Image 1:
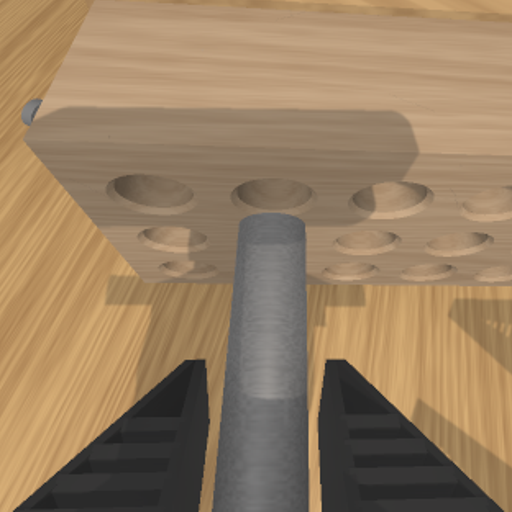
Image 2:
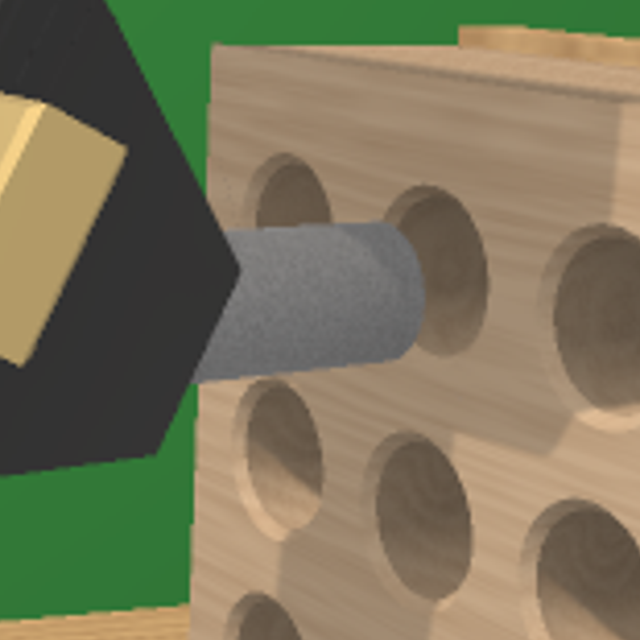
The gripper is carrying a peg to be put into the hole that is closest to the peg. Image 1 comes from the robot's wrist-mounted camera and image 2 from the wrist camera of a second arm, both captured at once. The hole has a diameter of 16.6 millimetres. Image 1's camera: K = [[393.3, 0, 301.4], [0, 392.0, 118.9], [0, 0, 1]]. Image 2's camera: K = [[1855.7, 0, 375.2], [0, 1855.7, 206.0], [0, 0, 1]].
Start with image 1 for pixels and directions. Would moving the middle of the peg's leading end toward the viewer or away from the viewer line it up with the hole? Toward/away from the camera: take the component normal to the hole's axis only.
Toward
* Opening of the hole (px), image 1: (274, 199)
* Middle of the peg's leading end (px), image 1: (272, 226)
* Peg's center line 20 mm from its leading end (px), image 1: (268, 331)
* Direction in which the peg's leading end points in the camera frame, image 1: [-0.01, -0.79, 0.61]
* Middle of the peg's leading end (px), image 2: (381, 291)
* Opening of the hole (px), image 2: (428, 277)
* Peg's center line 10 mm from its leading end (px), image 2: (299, 298)
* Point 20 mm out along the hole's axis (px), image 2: (265, 291)
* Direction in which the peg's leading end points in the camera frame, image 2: [0.80, -0.04, 0.60]
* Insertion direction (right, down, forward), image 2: [0.80, -0.04, 0.60]
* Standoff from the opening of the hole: 5.8 mm
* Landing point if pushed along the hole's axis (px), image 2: (426, 287)
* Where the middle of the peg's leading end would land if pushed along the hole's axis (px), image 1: (273, 201)
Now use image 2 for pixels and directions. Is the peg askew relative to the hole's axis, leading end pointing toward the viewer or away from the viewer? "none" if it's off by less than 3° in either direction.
none
